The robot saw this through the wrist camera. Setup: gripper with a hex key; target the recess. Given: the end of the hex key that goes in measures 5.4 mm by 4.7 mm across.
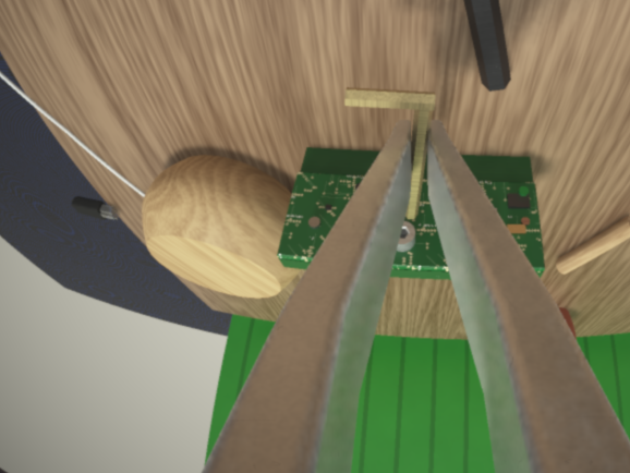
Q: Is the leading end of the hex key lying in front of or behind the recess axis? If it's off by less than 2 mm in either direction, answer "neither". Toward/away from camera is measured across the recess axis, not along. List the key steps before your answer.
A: Tip at x=410, y=214, recess at x=401, y=232
Gap along the axis ≈ 20.0 mm
Pushed straight in, it lands at x=411, y=236
Its miss has a component of 5.1 px toward the viewer
Scale that way ≈ 2.0 px/mm
Offset = 5.1 / 2.0 = 2.6 mm
Final answer: in front
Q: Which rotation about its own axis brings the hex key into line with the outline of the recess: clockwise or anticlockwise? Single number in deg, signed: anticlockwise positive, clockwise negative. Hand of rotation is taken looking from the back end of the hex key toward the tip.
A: -3
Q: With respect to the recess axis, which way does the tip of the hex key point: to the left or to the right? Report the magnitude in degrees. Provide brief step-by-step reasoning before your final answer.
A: Tip at x=410, y=214
50 mm back along its center line: x=420, y=133
If it were straight, that would be at x=408, y=132
The difference has a component of 12.7 px to the right
At about 3.24 px/mm, that's 12.7 / 3.24 = 3.9 mm
Its back end leans asin(3.9 / 50) = 4° that way, so its tip points to the left
Final answer: 4 degrees left
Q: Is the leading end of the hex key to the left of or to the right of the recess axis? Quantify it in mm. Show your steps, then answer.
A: Tip at x=410, y=214, recess at x=401, y=232
Gap along the axis ≈ 20.0 mm
Pushed straight in, it lands at x=411, y=236
Its miss has a component of 9.7 px to the right
Scale that way ≈ 2.28 px/mm
Offset = 9.7 / 2.28 = 4.3 mm
Final answer: 4.3 mm right
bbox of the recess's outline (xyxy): [395, 227, 407, 237]
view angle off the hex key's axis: 30 degrees
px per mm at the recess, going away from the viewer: 2.0
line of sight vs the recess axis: 28 degrees
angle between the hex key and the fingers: 60 degrees
